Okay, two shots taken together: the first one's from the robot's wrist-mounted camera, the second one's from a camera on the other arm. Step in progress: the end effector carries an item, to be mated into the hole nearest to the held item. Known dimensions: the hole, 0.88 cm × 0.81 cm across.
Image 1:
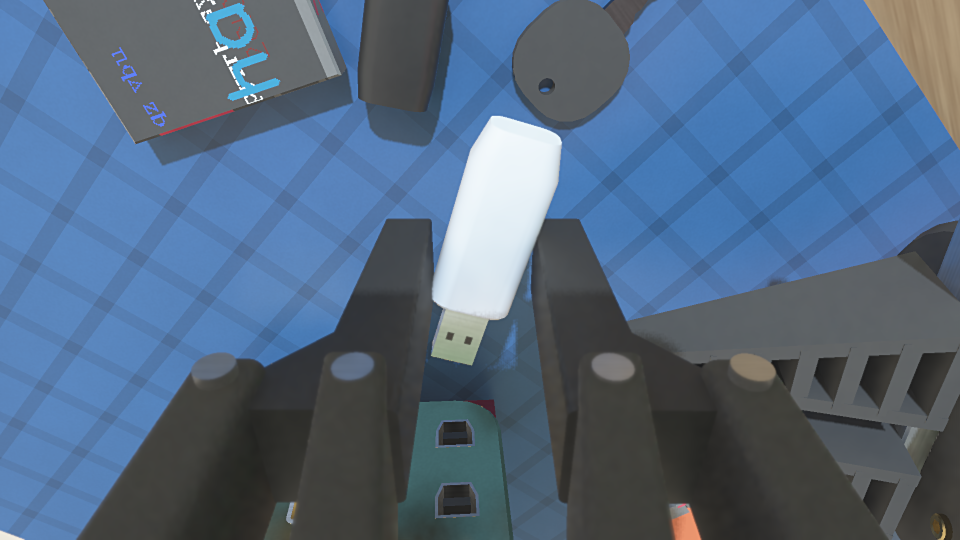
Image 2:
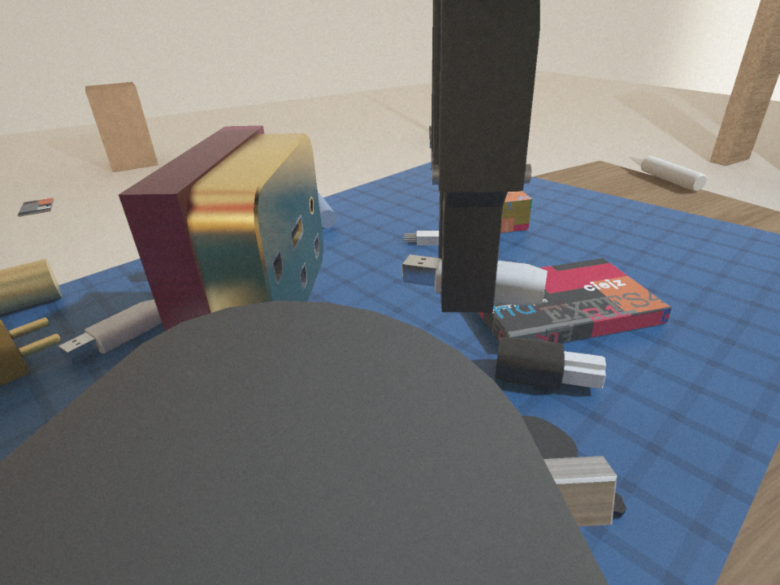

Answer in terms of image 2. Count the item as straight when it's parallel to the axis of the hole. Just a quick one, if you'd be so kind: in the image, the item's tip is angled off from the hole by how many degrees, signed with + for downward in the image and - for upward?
-7°

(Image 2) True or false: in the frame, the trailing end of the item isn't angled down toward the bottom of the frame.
False

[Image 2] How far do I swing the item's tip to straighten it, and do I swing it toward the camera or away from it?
15°, toward the camera

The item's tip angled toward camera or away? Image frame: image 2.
away
